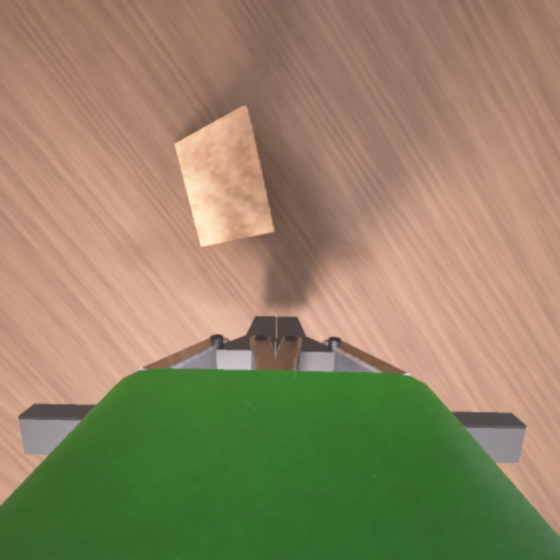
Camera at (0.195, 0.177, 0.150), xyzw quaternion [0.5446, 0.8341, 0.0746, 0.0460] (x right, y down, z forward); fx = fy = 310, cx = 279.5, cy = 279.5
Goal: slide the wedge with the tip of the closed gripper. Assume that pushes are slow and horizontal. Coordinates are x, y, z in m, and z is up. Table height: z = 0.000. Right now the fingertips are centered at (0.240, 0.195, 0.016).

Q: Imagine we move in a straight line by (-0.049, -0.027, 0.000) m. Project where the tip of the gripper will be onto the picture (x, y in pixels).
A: (264, 207)

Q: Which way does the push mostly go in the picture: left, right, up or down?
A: up

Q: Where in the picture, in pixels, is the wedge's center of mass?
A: (233, 184)

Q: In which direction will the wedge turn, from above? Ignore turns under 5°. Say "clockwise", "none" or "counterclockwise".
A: counterclockwise
